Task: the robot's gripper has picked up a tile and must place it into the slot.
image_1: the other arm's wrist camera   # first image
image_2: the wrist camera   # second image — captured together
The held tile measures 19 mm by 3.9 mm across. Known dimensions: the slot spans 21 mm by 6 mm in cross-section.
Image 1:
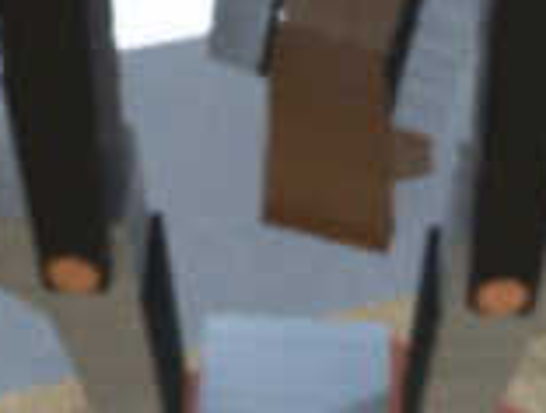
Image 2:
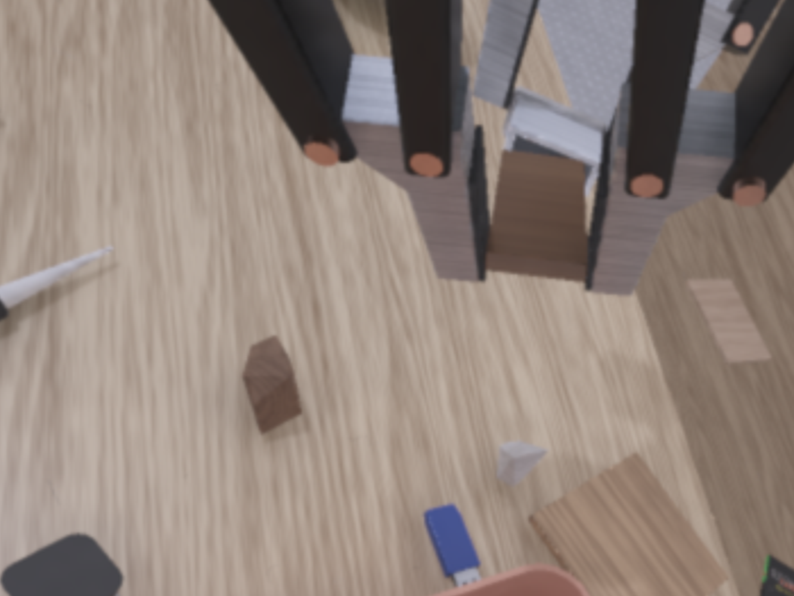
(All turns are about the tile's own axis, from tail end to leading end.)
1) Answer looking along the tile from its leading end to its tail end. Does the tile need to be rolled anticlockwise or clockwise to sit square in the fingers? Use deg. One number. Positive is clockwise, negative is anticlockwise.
3
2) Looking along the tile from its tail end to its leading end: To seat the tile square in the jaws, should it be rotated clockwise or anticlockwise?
Anticlockwise
